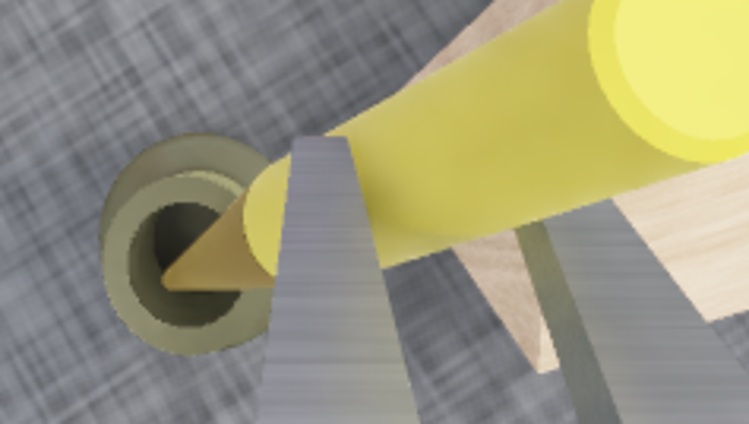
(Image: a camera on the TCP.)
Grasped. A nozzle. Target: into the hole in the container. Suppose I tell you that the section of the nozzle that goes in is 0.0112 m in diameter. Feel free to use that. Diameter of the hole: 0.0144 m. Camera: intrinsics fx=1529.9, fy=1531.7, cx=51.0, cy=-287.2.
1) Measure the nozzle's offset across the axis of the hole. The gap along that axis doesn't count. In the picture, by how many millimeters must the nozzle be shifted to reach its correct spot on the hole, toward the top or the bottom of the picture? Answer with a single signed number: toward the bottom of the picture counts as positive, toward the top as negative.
-2 mm
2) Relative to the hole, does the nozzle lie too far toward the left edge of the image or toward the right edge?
It lies too far toward the left edge.
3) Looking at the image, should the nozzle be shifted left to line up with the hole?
No
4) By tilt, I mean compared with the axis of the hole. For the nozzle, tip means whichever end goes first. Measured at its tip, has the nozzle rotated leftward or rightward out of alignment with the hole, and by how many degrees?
Leftward, 18°
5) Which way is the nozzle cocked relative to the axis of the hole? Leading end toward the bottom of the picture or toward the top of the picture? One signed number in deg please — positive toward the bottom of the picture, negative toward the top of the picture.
10
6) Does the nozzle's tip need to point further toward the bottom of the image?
No
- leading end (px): (171, 280)
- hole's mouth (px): (186, 264)
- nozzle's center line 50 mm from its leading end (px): (310, 219)
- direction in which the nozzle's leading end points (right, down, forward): [-0.19, 0.44, 0.88]
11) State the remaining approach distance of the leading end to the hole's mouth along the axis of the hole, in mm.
Can't tell exactly when looking along the axis: probably 0 to 5 mm. A side view would settle it.
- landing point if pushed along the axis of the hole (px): (171, 279)
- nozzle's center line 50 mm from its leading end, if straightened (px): (141, 325)
